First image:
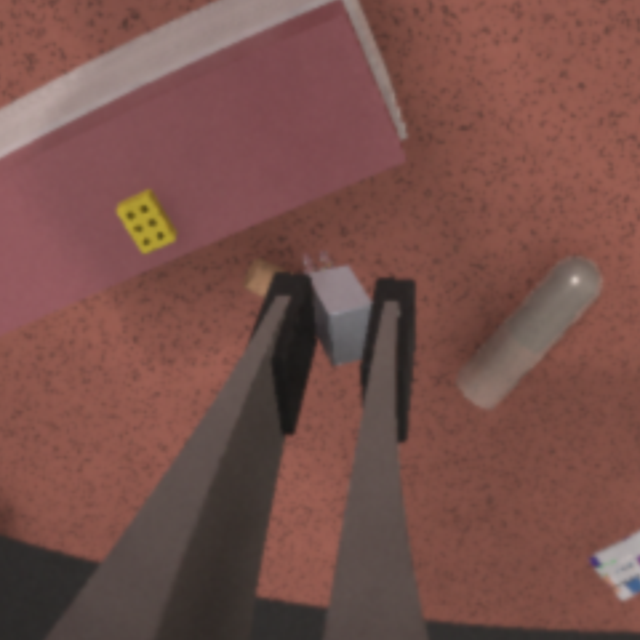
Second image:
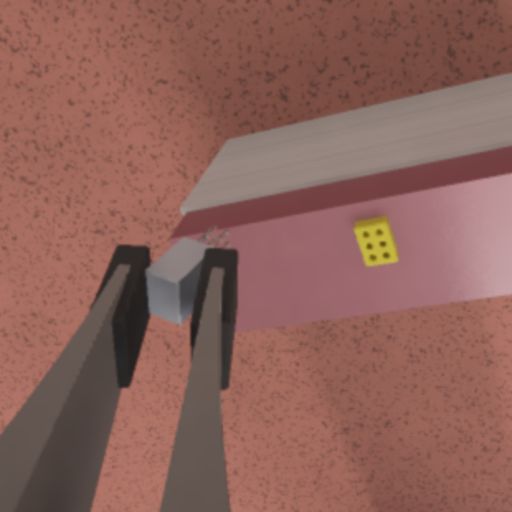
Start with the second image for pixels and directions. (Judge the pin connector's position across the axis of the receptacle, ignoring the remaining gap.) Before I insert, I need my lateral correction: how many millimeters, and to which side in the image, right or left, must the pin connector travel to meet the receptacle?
36 mm, right
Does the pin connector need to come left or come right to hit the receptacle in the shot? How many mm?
Right, 36 mm
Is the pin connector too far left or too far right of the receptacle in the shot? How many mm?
Left, 36 mm
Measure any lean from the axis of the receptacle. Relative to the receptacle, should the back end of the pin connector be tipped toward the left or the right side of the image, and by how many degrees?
Toward the right side, 14 degrees
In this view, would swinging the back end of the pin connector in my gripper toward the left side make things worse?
Yes
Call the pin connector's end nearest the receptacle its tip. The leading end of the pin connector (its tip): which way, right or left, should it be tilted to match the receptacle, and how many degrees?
Left, 14°
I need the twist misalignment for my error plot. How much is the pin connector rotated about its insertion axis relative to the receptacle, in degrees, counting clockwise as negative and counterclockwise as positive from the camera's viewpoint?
-22°
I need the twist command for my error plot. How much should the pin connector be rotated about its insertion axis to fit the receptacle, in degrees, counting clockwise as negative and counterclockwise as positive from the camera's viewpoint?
22°
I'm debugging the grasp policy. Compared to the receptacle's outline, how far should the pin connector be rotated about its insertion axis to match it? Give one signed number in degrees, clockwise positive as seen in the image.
-22°
